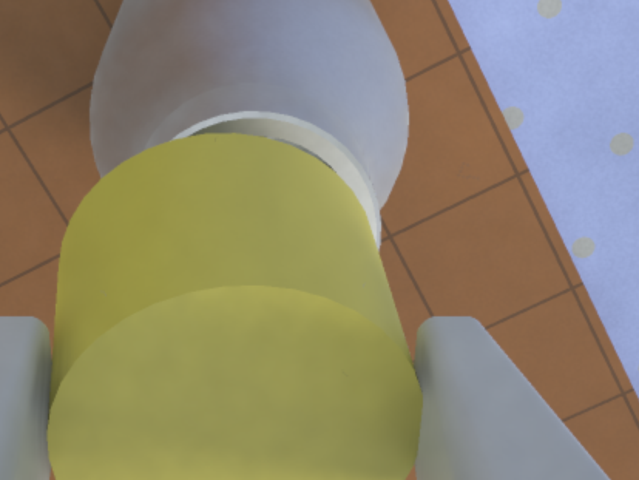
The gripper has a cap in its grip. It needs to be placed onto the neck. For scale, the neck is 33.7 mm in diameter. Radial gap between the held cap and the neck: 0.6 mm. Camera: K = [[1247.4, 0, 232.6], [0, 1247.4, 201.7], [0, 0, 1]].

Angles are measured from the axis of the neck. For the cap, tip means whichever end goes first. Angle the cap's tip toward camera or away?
away
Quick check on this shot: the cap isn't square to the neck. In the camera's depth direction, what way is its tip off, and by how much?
Toward the camera, 11°
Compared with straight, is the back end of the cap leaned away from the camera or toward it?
Away from the camera
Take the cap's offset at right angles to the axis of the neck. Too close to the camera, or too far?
Too close.
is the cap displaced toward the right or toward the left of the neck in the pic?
toward the left
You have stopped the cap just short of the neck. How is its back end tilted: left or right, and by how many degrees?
Right, 4°
